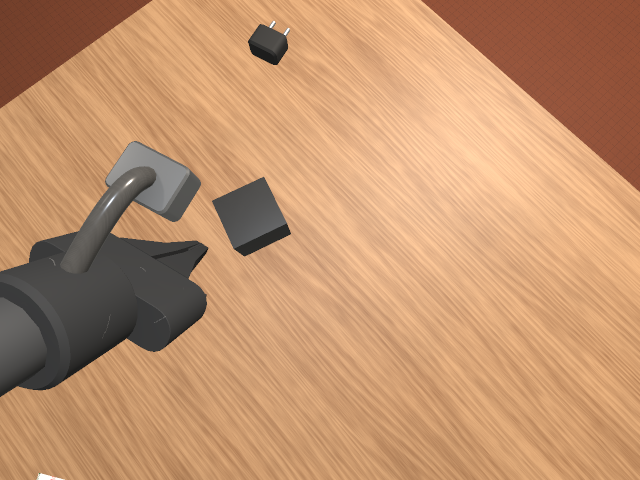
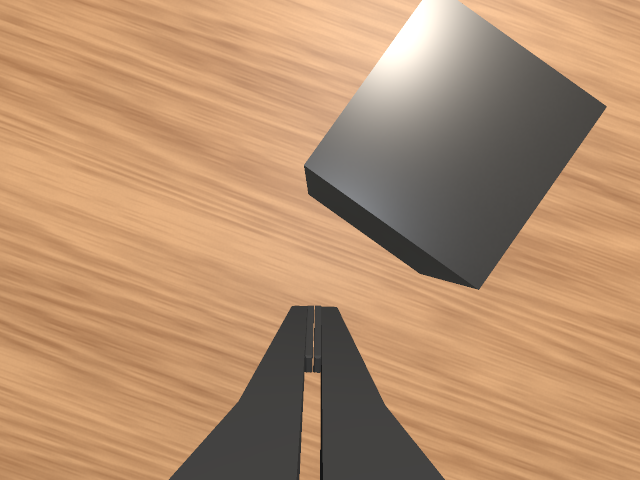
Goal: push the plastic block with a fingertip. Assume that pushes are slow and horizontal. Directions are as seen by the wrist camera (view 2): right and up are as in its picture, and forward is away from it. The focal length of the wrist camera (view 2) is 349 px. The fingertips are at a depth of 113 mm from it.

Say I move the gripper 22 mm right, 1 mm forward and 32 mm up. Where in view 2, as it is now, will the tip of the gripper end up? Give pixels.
(382, 214)

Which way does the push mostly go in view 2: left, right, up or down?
up

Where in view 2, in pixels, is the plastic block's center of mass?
(425, 159)

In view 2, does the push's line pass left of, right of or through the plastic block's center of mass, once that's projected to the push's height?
Through it

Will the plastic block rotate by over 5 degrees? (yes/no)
no
